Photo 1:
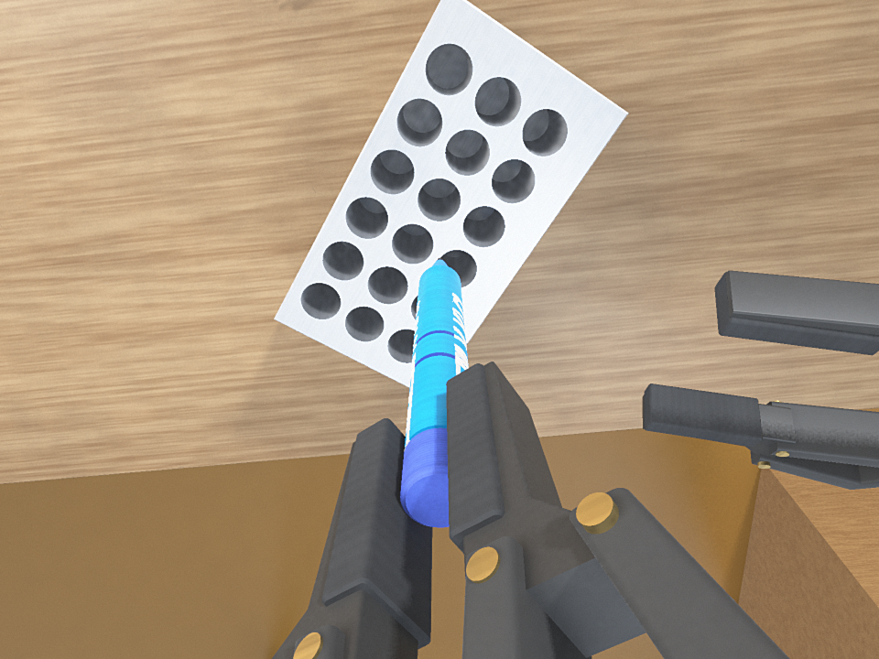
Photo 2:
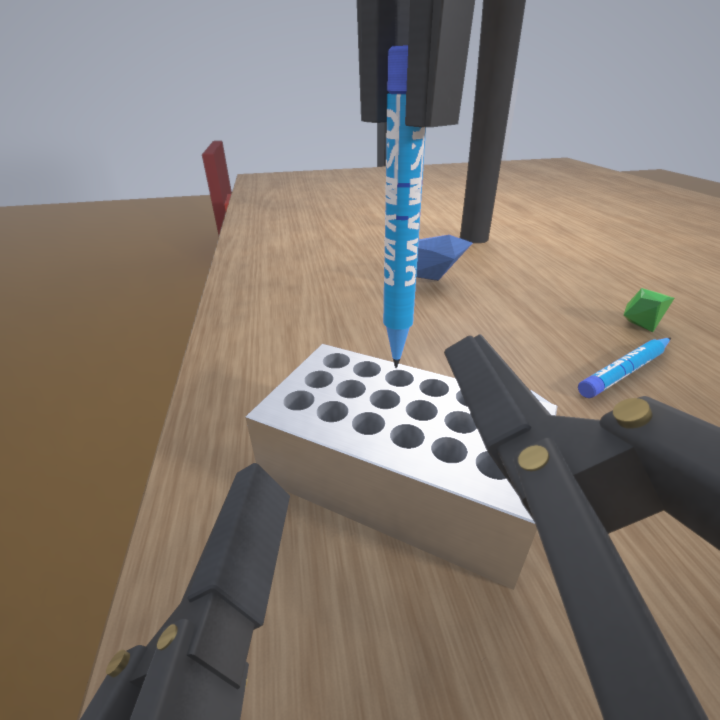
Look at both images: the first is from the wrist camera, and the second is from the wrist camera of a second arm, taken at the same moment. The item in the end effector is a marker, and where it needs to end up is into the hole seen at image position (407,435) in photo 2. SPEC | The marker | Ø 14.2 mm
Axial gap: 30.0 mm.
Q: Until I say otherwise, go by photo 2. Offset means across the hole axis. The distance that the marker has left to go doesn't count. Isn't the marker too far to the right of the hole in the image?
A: No
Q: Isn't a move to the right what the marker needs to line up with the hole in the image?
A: Yes
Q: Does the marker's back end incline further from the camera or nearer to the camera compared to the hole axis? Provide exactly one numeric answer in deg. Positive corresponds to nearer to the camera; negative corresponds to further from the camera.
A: 0
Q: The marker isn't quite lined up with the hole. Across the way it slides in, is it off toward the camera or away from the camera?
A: away
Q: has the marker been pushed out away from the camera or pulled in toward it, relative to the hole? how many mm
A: pushed out away from the camera, 17.5 mm
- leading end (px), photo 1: (439, 259)
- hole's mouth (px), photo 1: (484, 227)
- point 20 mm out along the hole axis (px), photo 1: (487, 241)
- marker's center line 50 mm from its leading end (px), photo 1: (439, 313)
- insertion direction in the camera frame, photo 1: [0.00, -0.44, 0.90]
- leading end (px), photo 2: (396, 367)
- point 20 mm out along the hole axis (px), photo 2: (409, 406)
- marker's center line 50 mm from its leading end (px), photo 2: (400, 275)
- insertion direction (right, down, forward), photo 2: [0.01, 0.82, 0.57]
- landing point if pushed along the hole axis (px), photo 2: (394, 412)
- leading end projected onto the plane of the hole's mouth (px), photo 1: (439, 236)
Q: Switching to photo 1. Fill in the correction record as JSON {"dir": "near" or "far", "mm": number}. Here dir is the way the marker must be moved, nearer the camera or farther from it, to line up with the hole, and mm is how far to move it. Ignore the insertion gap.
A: {"dir": "near", "mm": 1.5}
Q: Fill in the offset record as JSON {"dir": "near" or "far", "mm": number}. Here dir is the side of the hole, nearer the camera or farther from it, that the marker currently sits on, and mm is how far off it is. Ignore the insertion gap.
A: {"dir": "far", "mm": 1.5}
